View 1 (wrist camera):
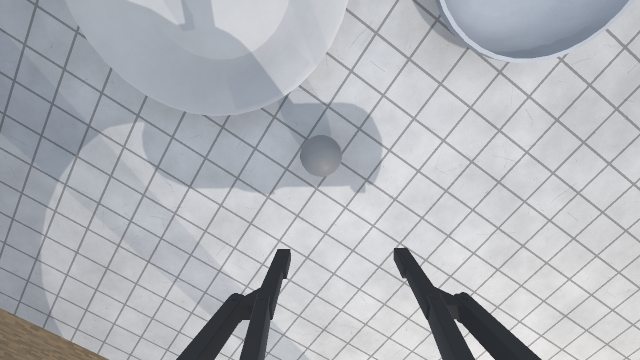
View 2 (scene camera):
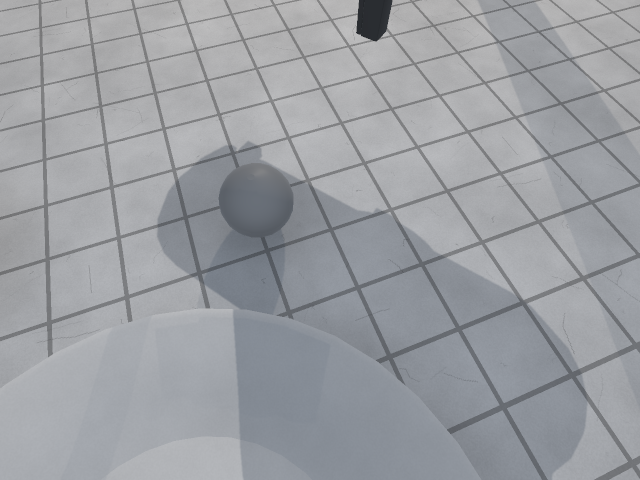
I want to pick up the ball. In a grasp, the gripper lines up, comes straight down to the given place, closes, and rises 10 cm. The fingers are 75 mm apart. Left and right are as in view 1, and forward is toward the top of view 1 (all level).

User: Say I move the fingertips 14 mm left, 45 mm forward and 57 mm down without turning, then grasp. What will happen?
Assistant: It slips out of the fingers as they lift.
